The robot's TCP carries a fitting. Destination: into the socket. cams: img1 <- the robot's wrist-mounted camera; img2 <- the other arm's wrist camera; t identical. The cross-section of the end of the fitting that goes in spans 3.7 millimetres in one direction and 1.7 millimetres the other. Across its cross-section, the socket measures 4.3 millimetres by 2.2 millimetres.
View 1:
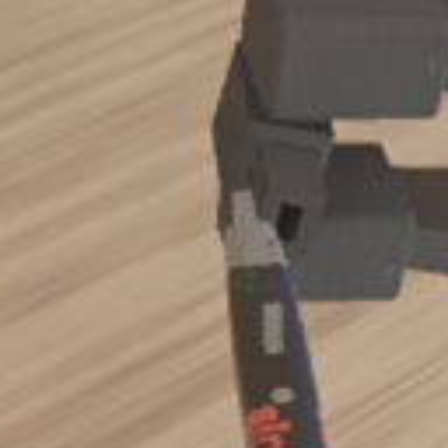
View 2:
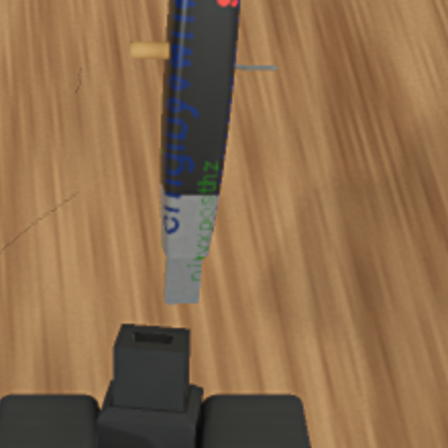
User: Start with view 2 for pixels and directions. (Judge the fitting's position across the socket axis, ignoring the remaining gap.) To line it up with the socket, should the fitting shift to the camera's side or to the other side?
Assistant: the camera's side

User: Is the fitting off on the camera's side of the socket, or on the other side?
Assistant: the other side

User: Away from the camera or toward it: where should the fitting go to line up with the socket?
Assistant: Toward it

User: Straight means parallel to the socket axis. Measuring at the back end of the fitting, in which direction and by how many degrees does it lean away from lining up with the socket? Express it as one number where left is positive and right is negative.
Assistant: -3°

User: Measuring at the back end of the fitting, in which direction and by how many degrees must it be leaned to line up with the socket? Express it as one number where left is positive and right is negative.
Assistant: +3°

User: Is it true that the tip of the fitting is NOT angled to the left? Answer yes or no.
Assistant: no

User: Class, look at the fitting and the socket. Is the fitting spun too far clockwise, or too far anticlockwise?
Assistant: anticlockwise

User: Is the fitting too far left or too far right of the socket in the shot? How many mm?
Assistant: Right, 2.9 mm

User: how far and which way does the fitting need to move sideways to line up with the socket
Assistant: 2.9 mm left
